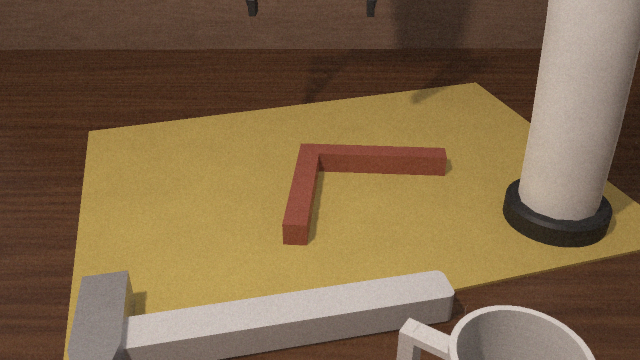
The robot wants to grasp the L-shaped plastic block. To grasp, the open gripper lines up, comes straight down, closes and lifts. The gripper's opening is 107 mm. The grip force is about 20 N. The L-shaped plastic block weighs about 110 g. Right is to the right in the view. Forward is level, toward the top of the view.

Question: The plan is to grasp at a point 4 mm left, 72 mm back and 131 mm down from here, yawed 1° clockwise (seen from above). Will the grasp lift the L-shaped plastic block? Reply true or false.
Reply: true
